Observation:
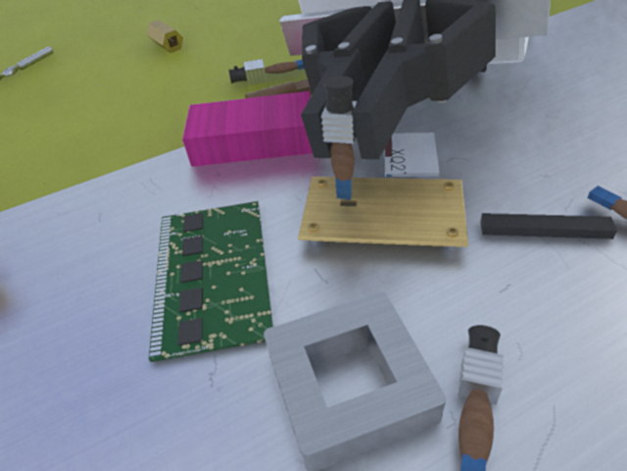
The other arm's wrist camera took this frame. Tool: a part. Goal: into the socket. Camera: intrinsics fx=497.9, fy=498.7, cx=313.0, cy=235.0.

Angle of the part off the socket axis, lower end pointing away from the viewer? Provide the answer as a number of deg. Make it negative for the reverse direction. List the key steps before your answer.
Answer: If it were straight, the part would be seen about 49° from end-on
It's seen about 49° from end-on
Its back end leans 49 - 49 = 0°
Final answer: 0
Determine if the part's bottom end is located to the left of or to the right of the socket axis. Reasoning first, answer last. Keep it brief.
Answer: Lower end at (344, 196), socket at (348, 202)
Gap along the axis ≈ 3.1 mm
Pushed straight in, it lands at (344, 202)
Its miss has a component of 3.6 px to the left
Scale that way ≈ 2.43 px/mm
Offset = 3.6 / 2.43 = 1.5 mm
Final answer: left
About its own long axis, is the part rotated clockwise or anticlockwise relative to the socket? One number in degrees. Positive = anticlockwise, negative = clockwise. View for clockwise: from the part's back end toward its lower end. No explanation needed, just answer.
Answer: -6
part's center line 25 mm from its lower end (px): (341, 145)
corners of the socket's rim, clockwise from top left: (340, 199), (356, 199), (356, 206), (339, 205)
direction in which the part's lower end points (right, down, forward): [0.08, 0.71, 0.70]
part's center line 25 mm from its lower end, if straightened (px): (341, 145)
